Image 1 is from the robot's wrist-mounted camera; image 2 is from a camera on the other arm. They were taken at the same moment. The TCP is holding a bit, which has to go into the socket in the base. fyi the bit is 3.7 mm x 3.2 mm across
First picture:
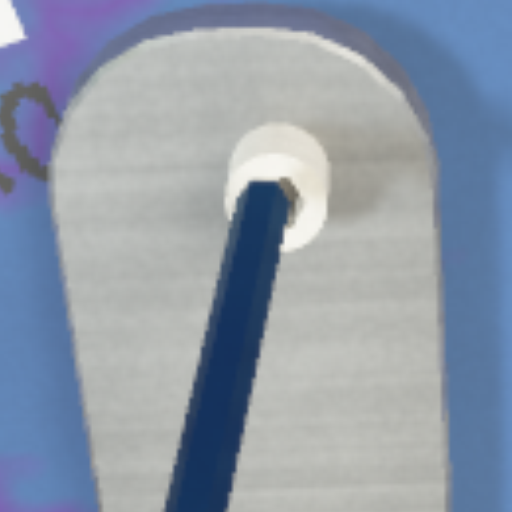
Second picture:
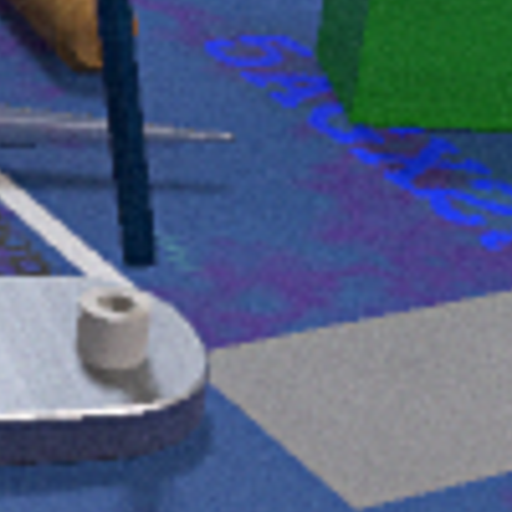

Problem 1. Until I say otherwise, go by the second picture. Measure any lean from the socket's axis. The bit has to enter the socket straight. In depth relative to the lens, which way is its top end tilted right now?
Away from the lens
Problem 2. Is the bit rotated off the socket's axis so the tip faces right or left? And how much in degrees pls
12 deg right
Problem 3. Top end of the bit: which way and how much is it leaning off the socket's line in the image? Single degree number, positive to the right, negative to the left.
-12°
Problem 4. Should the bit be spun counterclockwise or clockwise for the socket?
Counterclockwise
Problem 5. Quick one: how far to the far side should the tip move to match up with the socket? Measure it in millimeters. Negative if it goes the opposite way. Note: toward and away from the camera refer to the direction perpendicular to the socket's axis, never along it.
-1.1
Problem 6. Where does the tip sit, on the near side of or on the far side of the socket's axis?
far side
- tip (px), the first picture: (264, 198)
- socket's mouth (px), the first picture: (276, 203)
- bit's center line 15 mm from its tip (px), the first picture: (233, 338)
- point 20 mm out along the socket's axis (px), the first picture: (260, 335)
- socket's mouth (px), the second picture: (116, 303)
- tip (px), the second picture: (140, 263)
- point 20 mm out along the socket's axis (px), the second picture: (139, 115)
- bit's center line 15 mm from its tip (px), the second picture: (125, 119)
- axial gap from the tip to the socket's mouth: 4.1 mm
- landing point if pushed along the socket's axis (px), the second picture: (135, 300)
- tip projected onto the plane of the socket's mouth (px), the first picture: (267, 174)
